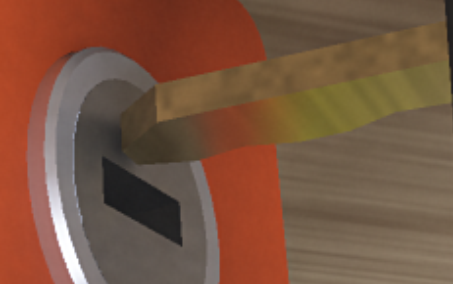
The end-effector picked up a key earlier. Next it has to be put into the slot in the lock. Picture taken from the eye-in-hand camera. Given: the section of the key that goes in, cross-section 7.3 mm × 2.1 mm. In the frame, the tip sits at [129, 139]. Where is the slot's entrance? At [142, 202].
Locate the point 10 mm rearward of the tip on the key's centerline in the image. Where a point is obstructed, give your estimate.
[309, 101]
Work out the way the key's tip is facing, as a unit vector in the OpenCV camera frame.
[-0.93, 0.25, 0.25]
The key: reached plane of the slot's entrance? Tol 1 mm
Yes
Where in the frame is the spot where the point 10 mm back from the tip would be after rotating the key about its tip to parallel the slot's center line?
[296, 88]
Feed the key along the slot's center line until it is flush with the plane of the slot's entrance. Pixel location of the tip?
[123, 141]
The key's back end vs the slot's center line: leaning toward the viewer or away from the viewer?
Away
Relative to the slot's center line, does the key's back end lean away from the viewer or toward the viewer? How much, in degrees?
8° away
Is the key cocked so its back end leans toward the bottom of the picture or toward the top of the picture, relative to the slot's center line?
Down
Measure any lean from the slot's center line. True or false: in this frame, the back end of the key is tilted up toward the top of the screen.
False
